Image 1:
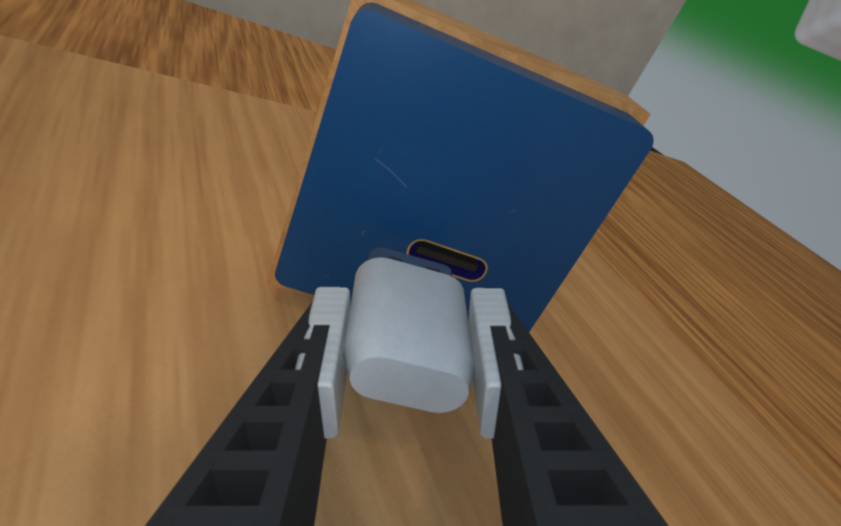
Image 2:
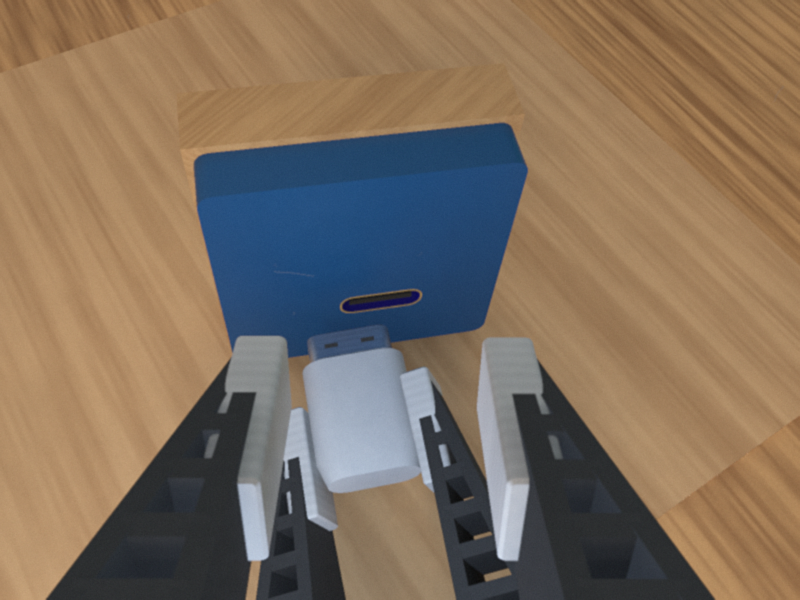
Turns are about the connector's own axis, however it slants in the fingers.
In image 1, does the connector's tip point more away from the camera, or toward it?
Away
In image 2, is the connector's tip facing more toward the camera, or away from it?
Away
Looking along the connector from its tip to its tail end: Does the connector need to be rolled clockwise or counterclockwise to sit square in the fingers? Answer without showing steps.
Clockwise
